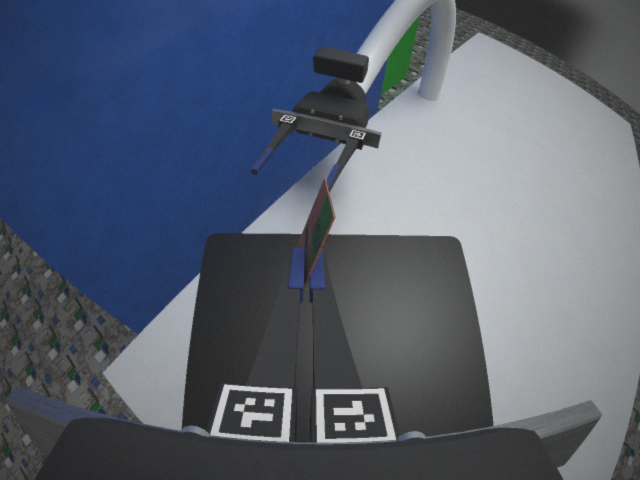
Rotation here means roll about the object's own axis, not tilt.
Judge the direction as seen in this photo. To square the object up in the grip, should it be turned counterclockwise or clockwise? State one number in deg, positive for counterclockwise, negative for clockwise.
+20
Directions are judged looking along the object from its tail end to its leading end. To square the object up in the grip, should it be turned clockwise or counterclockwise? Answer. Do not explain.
Counterclockwise
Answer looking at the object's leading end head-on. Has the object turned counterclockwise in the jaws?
Yes
